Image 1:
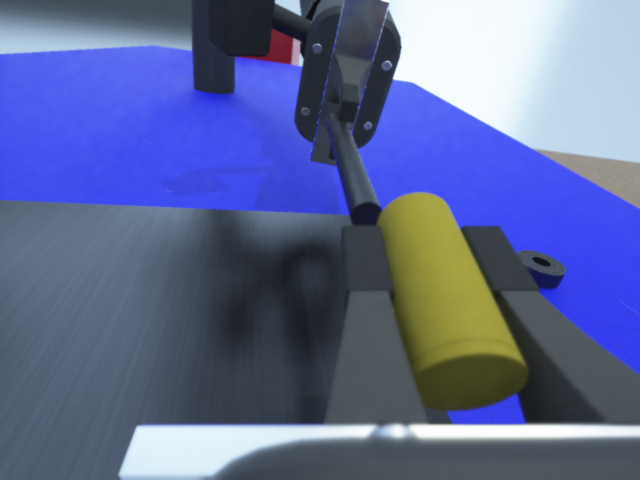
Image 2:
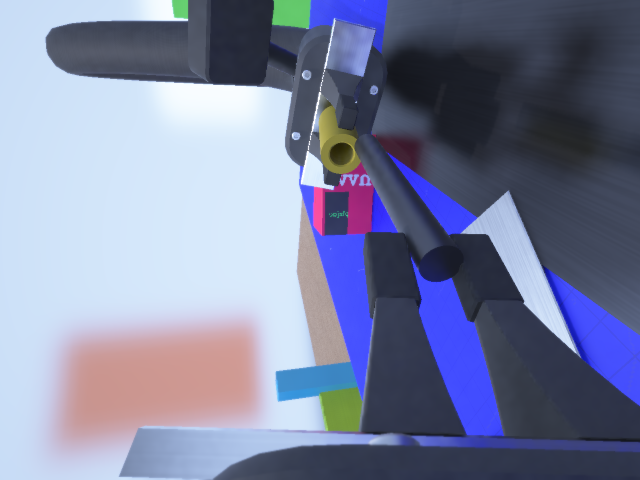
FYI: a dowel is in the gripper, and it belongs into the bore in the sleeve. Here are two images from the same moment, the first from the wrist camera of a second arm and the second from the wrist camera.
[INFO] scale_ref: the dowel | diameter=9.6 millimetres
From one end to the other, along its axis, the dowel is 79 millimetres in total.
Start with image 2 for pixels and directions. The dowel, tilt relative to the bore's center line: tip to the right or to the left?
Left

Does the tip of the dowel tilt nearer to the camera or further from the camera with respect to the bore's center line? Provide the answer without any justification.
Further

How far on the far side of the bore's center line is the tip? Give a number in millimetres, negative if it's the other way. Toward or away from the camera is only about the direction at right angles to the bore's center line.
-5.7

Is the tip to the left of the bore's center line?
No
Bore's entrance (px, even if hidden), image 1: [413, 223]
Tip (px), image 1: [366, 216]
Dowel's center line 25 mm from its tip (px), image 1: [353, 176]
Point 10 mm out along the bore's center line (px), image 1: [406, 200]
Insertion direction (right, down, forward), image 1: [0.00, 0.64, -0.76]
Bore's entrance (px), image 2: [341, 154]
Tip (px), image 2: [366, 145]
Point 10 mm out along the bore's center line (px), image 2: [343, 164]
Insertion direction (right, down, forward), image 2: [-0.03, -0.59, 0.81]
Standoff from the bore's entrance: 12.0 mm
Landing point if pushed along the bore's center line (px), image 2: [362, 135]
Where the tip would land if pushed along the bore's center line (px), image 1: [371, 242]

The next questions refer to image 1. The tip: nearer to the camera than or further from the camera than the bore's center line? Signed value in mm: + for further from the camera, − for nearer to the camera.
3.1

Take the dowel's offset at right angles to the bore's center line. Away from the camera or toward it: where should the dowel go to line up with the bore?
Toward it
